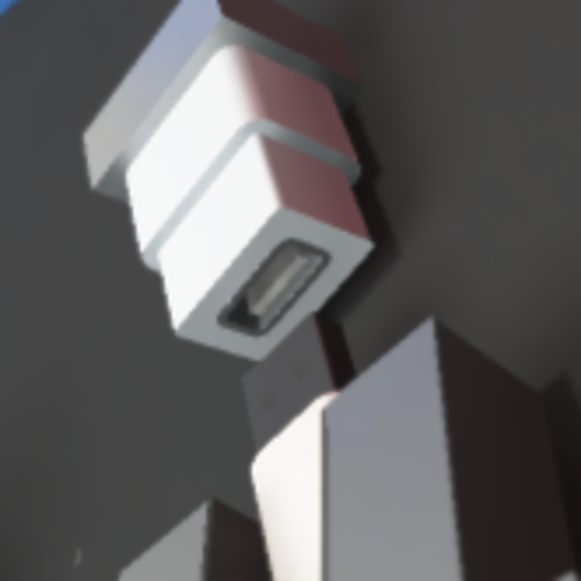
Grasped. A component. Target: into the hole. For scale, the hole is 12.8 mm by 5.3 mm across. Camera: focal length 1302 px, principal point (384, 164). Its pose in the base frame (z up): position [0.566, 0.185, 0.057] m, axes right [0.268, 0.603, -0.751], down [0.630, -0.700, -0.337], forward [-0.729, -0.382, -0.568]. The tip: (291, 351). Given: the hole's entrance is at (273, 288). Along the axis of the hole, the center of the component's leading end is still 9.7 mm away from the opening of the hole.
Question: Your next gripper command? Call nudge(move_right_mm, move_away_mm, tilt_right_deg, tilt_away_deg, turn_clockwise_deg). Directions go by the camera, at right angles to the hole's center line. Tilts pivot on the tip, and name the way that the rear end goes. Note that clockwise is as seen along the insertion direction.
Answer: nudge(0.1, 0.1, 2, 2, -5)

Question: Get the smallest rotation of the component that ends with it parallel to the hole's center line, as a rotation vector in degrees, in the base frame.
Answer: [0, 3, 0]

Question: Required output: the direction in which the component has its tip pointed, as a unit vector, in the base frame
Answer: [-1.00, 0.00, -0.04]

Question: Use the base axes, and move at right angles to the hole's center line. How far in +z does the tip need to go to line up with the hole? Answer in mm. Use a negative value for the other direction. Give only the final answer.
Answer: -0.1

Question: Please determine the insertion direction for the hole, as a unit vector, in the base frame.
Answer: [-1.00, 0.00, 0.00]

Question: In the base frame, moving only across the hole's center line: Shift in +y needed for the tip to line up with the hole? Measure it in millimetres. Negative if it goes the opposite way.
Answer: 0.0

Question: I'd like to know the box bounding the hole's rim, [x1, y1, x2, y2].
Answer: [223, 243, 324, 331]

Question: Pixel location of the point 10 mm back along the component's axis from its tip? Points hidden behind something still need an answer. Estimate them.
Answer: (309, 421)

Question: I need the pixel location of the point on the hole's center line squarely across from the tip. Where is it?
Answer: (292, 351)

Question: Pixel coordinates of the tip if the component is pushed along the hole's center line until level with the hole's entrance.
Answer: (272, 288)
